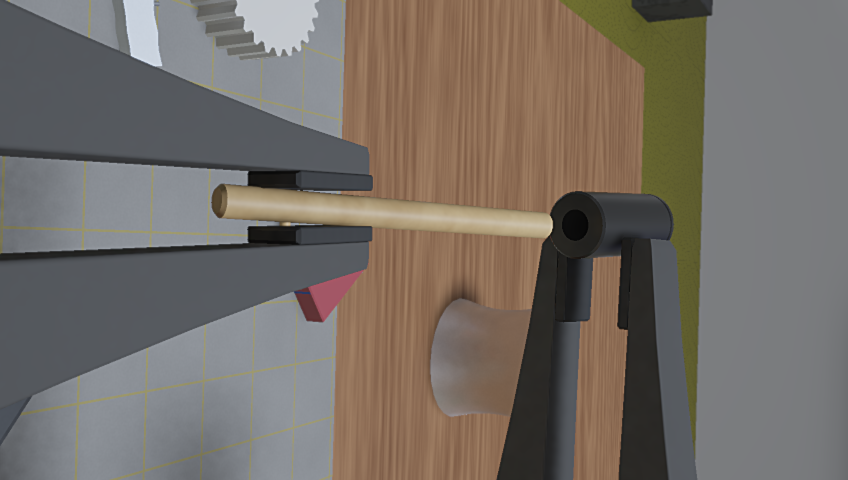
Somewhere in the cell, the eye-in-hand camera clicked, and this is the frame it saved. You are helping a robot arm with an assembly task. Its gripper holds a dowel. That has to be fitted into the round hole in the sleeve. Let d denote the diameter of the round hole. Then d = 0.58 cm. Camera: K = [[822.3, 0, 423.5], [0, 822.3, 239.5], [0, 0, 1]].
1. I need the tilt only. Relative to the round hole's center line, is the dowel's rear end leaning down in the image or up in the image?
Up

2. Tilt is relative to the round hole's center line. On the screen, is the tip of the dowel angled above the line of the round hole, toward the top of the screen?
No

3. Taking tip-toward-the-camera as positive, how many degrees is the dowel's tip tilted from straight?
9 degrees

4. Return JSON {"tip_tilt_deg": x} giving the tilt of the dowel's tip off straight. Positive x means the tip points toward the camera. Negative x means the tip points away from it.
{"tip_tilt_deg": 9}
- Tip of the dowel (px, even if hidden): (545, 225)
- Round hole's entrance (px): (575, 225)
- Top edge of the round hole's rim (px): (574, 209)
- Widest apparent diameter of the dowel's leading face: 20 px
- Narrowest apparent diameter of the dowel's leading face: 14 px
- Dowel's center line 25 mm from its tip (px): (432, 216)
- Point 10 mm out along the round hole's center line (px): (542, 225)
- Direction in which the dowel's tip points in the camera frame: [0.80, 0.04, 0.60]
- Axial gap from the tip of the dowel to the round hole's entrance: 10 mm
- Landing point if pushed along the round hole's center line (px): (576, 225)
